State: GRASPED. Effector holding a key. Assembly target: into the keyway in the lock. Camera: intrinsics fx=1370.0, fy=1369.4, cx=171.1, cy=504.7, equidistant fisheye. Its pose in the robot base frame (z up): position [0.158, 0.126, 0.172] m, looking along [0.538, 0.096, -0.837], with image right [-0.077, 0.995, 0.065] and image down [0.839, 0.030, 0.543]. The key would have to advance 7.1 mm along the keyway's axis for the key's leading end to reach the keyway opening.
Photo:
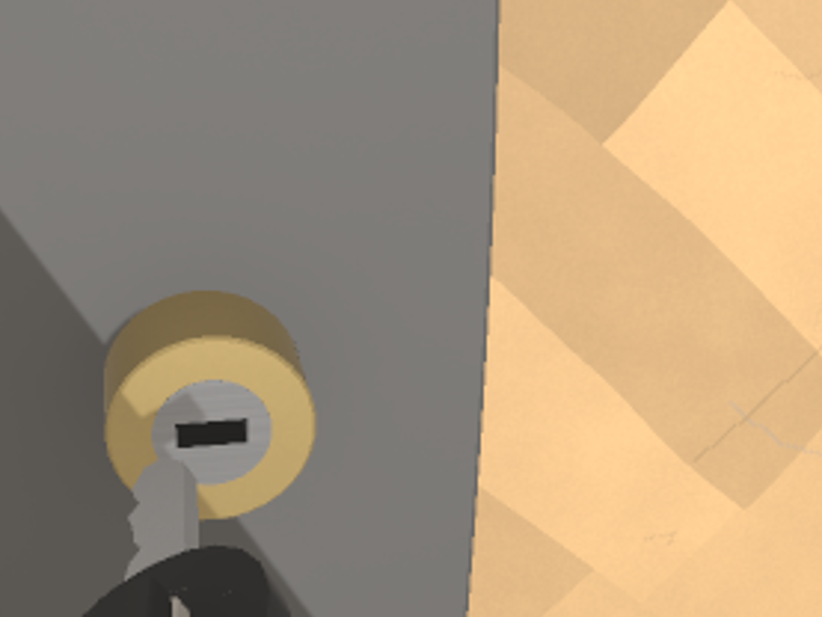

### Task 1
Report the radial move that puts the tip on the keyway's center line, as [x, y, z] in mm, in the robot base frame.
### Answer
[-1.0, 6.2, 0.0]

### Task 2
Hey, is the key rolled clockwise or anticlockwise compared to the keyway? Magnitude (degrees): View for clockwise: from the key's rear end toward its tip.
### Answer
30 degrees anticlockwise

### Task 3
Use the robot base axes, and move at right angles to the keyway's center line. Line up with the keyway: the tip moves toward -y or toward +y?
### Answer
+y

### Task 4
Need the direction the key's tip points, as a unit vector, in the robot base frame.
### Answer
[-0.02, 0.06, -1.00]

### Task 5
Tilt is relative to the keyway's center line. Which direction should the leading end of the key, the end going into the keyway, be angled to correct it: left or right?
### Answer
left

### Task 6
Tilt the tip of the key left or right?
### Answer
Left

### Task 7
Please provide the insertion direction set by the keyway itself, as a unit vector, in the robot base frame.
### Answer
[0.00, 0.00, -1.00]

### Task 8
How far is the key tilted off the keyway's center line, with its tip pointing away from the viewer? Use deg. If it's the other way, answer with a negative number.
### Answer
-1
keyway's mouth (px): (212, 433)
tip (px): (160, 472)
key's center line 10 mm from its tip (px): (159, 524)
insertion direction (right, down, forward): [-0.06, -0.54, 0.84]
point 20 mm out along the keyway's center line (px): (229, 532)
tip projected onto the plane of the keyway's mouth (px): (156, 438)
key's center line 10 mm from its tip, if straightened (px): (165, 523)
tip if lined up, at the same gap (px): (217, 466)
